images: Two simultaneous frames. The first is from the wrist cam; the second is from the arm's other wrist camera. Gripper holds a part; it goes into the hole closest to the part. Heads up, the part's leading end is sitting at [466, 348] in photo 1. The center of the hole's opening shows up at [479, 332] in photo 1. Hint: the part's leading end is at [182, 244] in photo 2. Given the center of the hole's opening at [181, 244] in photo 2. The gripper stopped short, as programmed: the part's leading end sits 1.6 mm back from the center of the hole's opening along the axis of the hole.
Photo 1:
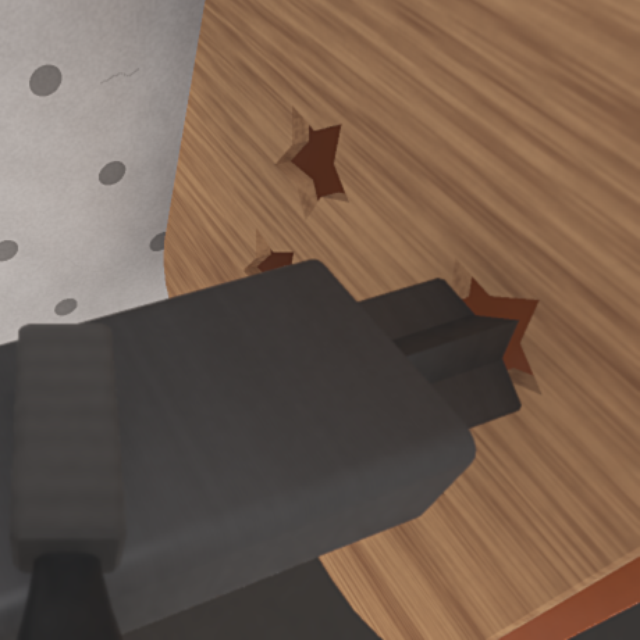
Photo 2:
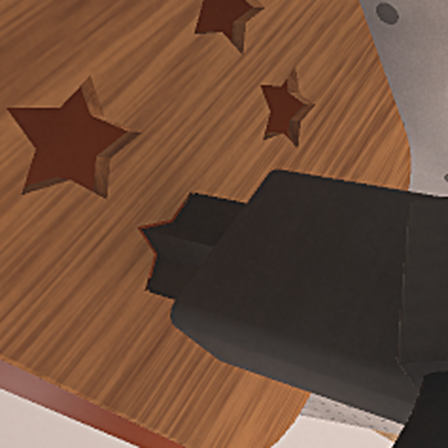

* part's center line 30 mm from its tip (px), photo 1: [213, 432]
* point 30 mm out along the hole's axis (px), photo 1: [227, 416]
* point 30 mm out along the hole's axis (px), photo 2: [349, 285]
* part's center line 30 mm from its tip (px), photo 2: [355, 288]
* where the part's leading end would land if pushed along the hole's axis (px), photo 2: [174, 242]
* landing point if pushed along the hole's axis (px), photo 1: [478, 344]

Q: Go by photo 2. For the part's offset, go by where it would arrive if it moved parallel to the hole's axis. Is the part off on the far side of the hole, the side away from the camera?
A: No

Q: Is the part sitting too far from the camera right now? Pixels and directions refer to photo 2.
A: No

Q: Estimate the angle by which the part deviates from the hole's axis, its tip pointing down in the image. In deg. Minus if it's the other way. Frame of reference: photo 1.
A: 0
